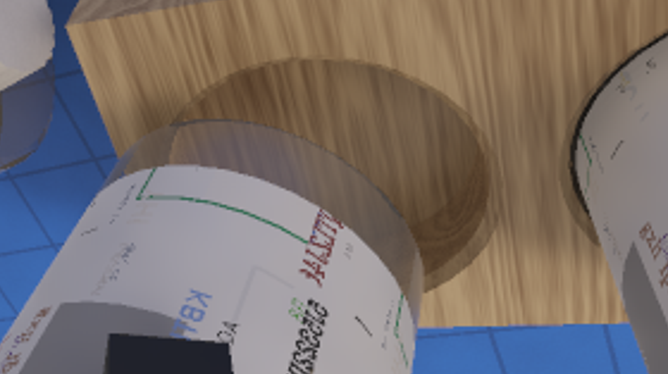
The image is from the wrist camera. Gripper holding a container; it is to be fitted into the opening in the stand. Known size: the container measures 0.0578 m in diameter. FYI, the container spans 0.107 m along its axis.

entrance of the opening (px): [320, 195]
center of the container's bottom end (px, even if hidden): [256, 241]
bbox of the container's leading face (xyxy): [121, 122, 412, 345]
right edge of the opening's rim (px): [488, 213]
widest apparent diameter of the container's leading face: 307 px
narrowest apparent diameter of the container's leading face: 200 px
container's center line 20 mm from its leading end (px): [222, 327]
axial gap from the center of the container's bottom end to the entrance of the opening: 13.7 mm
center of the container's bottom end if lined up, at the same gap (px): [319, 248]
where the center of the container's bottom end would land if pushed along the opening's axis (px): [262, 189]
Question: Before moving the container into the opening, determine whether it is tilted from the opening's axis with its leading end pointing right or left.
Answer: right
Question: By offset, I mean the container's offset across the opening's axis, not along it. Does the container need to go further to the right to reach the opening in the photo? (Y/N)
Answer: Y
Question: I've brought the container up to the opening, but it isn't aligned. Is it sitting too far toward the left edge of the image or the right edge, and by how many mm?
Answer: The left edge, 11.2 mm
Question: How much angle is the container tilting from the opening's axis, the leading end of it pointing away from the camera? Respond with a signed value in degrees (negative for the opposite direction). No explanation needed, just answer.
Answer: -1
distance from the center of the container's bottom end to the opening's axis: 11.2 mm
